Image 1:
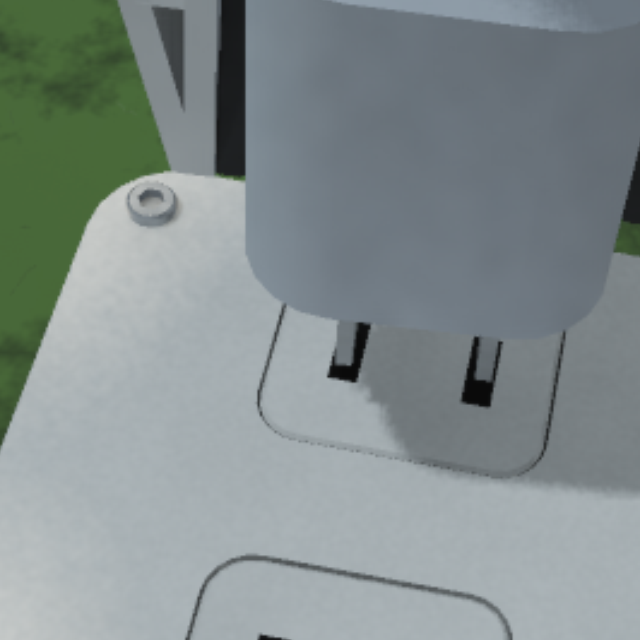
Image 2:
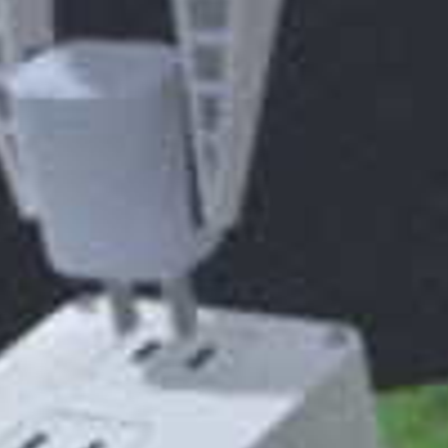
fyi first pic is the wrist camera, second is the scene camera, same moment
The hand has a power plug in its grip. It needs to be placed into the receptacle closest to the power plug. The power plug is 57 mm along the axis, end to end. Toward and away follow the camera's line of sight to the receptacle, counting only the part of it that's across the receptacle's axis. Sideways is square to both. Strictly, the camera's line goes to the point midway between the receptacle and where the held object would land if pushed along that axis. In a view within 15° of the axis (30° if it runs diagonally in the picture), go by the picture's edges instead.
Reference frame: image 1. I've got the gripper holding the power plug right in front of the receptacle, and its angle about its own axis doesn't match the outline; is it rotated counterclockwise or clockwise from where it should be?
It's rotated 5° counterclockwise from where it should be.
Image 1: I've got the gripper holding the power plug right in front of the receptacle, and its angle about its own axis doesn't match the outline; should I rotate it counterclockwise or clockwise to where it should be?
Rotate it 5° clockwise.
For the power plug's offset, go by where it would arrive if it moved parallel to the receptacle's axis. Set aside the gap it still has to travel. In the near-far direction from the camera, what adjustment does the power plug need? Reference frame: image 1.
Move it farther from the camera.
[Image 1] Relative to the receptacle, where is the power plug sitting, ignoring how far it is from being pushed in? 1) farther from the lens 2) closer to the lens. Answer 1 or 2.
2
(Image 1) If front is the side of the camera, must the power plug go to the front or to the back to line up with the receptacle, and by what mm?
To the back, 3 mm.
